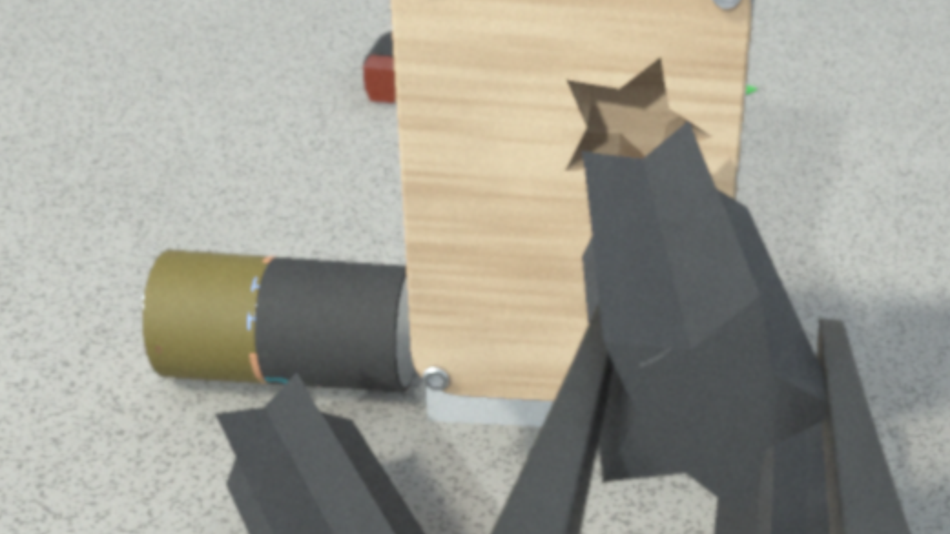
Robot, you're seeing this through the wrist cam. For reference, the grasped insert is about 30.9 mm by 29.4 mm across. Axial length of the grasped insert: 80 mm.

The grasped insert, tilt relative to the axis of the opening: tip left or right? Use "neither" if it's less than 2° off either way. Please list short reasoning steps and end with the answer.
Tip at (657, 205)
50 mm back along its center line: (686, 317)
If it were straight, that would be at (650, 348)
The difference has a component of 33.1 px right
At about 7.01 px/mm, that's 33.1 / 7.01 = 4.7 mm
Its tail end leans asin(4.7 / 50) = 5° that way, so its tip points left
Final answer: Left

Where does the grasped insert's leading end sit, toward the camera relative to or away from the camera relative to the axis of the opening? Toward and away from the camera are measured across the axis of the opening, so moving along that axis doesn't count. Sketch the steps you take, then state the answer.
Tip at (657, 205), opening at (631, 130)
Gap along the axis ≈ 42.1 mm
Pushed straight in, it lands at (660, 121)
Its miss has a component of 11.9 px toward the camera
Scale that way ≈ 4.67 px/mm
Offset = 11.9 / 4.67 = 2.5 mm
Final answer: Toward

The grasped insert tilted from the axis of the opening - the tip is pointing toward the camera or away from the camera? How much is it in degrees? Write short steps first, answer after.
If it were straight, the grasped insert would be seen about 24° from end-on
It's seen about 19° from end-on
Its tail end leans 24 - 19 = 5° toward the camera, so its tip points away from the camera
Final answer: 5° away

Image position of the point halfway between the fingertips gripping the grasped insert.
(719, 324)

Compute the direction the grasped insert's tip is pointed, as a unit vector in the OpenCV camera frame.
[-0.15, -0.45, 0.88]
